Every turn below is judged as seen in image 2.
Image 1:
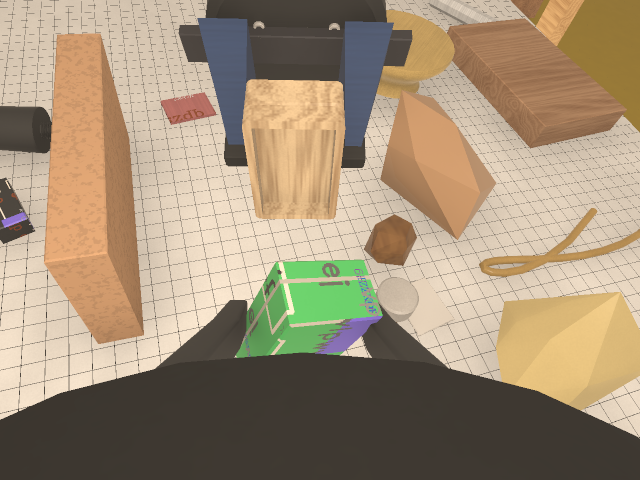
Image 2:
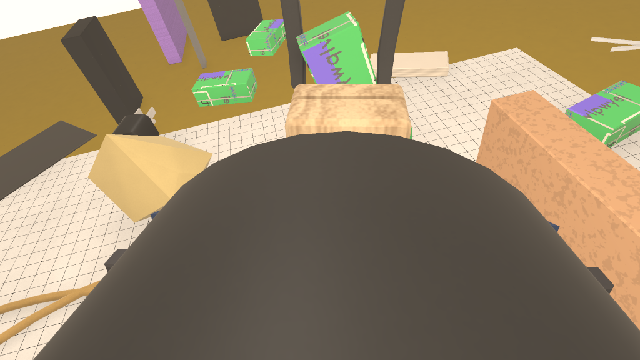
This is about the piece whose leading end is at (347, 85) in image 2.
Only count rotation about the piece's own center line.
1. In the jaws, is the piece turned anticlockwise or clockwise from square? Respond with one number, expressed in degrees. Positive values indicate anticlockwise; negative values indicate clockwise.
20
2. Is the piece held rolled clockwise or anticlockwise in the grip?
Anticlockwise
